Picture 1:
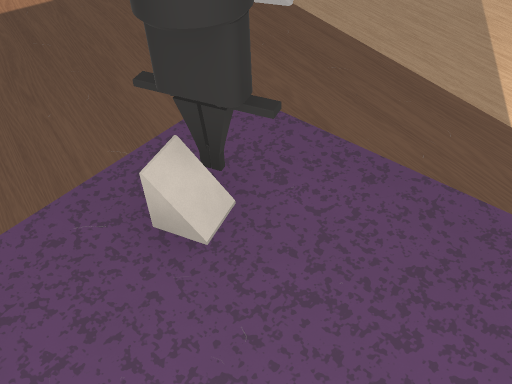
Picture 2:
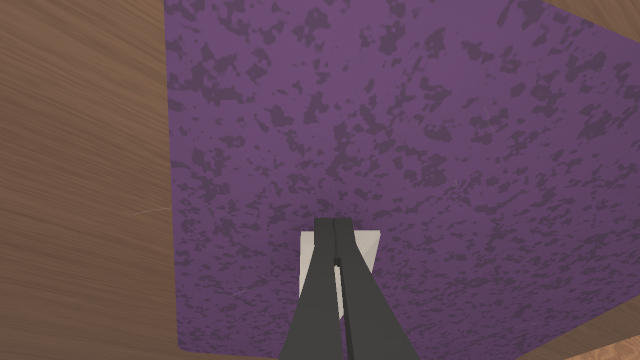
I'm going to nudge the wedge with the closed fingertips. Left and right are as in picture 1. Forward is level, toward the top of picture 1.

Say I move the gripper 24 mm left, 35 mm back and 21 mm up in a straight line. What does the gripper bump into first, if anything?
The wedge
